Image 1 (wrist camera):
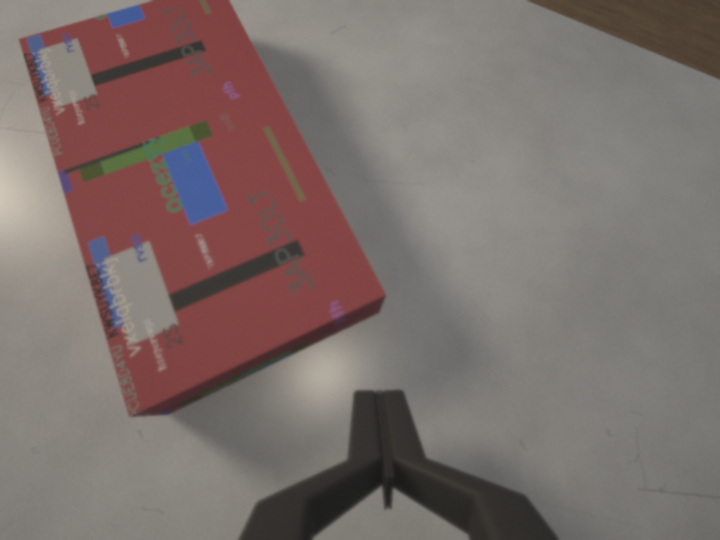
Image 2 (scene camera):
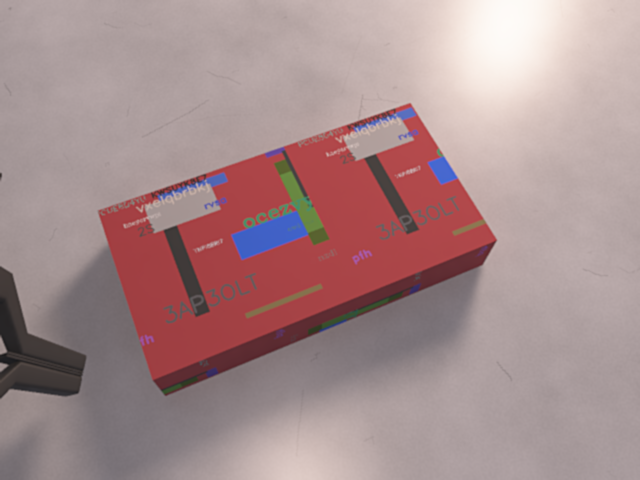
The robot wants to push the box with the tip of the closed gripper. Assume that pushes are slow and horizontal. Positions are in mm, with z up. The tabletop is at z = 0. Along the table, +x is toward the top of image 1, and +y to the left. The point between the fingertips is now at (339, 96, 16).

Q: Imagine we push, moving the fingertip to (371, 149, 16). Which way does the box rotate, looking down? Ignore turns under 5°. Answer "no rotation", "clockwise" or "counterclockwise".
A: clockwise

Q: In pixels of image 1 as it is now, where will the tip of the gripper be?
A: (206, 292)

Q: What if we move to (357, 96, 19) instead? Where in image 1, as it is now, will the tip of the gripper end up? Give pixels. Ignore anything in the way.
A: (378, 337)

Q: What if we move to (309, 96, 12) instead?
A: (378, 518)

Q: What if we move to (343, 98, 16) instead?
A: (373, 386)
